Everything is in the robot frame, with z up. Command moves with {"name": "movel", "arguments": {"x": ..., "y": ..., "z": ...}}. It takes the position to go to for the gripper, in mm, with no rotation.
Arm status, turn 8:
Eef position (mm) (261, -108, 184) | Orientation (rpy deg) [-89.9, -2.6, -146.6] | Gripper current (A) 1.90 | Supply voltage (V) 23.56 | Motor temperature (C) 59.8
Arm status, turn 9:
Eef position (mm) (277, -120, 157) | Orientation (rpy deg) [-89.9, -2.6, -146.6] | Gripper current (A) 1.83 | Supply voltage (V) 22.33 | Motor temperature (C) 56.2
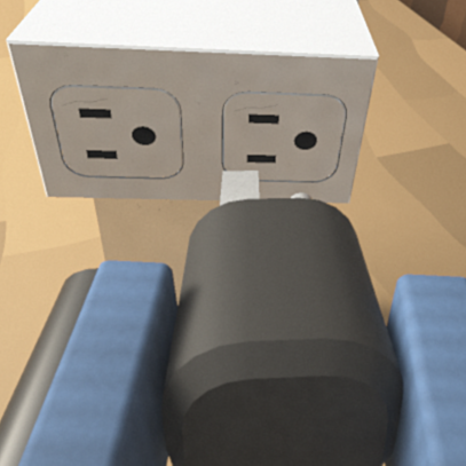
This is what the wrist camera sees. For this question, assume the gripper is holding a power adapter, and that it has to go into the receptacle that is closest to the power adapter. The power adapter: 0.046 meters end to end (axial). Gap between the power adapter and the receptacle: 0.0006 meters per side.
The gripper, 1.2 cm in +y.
{"name": "movel", "arguments": {"x": 277, "y": -108, "z": 157}}
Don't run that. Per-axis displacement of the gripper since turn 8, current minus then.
(16, -12, -27)
